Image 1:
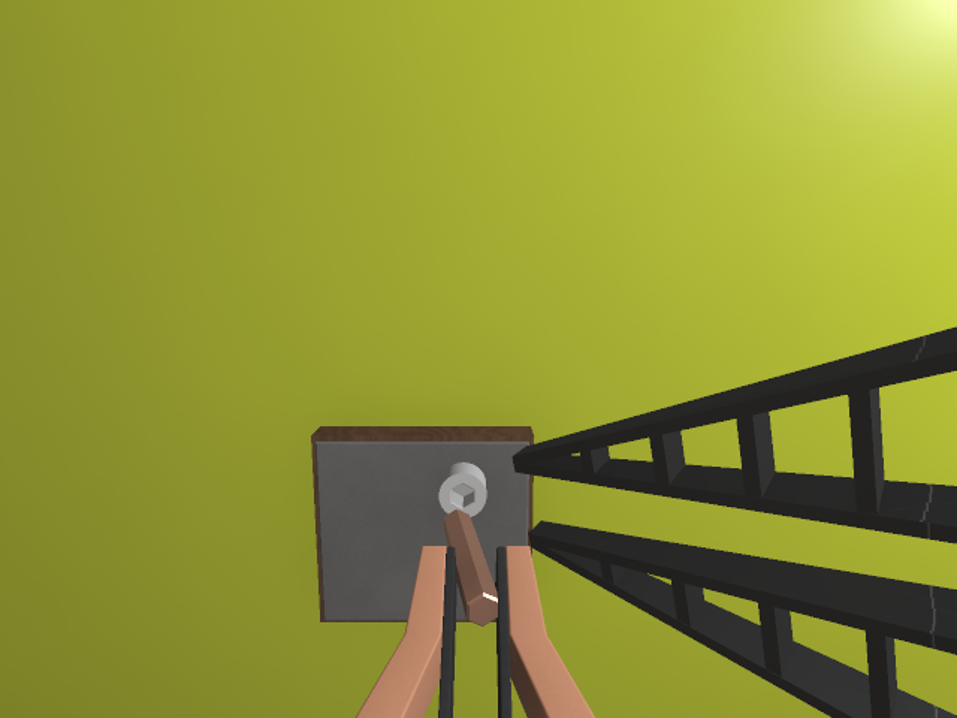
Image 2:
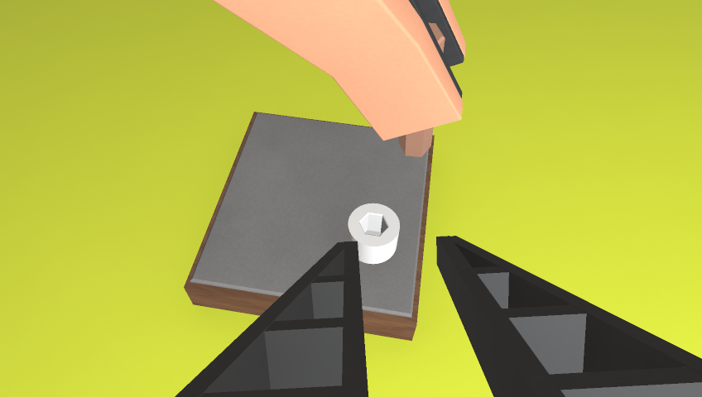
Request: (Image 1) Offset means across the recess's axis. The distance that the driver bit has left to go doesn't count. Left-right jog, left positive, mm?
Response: -1.2 mm
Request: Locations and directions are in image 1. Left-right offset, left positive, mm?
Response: 1.2 mm
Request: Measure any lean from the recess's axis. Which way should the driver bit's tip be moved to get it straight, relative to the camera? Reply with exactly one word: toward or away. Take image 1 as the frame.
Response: away
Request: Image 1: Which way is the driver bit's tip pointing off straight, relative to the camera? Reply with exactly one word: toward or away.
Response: toward
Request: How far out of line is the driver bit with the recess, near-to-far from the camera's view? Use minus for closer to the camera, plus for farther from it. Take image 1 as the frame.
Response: -7.9 mm
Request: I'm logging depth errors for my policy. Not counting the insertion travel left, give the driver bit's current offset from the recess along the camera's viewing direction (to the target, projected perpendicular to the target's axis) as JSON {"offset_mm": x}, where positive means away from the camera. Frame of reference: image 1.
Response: {"offset_mm": -7.9}
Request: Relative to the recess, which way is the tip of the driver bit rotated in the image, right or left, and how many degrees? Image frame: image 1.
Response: Left, 11 degrees
